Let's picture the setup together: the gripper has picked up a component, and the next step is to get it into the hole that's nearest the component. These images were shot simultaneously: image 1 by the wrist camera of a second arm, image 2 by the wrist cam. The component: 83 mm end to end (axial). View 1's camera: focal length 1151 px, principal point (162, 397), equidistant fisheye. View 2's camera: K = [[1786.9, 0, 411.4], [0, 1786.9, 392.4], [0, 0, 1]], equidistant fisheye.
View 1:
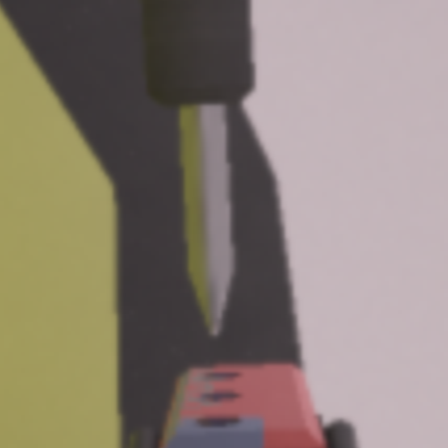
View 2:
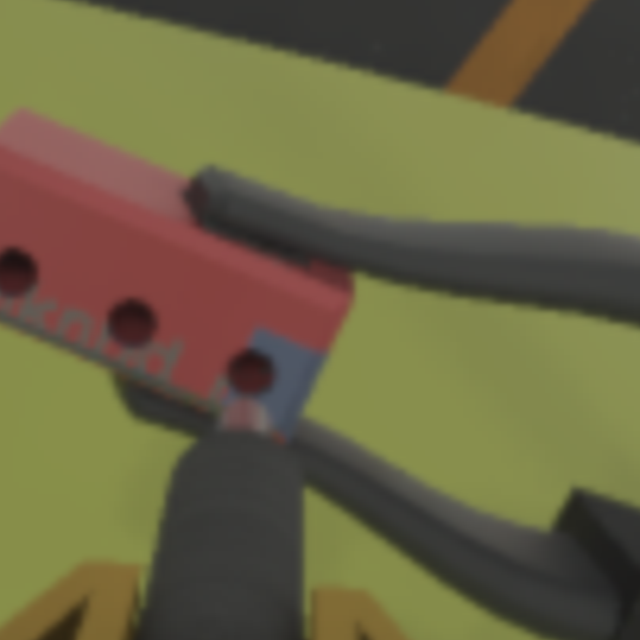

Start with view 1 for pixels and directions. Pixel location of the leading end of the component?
(214, 334)
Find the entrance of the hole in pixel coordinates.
(217, 421)
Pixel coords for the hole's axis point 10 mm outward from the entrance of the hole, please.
(213, 345)
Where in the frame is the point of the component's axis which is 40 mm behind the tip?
(197, 21)
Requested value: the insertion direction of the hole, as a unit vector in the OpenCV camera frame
[0.06, 0.98, 0.20]
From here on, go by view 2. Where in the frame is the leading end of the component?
(247, 400)
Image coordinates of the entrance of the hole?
(250, 373)
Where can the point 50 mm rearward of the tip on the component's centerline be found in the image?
(228, 564)
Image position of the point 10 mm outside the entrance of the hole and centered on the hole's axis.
(247, 397)
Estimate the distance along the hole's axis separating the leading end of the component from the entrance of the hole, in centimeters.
1.15 cm
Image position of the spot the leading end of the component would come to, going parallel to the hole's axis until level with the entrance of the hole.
(250, 372)
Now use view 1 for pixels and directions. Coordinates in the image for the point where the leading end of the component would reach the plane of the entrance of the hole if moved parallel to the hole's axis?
(218, 421)
